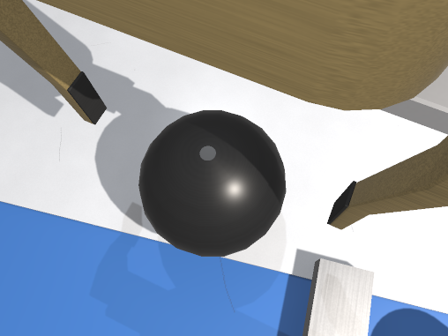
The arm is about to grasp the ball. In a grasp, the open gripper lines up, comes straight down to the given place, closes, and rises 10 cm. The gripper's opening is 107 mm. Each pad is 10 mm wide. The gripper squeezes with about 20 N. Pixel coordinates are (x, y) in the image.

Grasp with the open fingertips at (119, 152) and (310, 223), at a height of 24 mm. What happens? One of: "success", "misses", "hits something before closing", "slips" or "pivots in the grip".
success
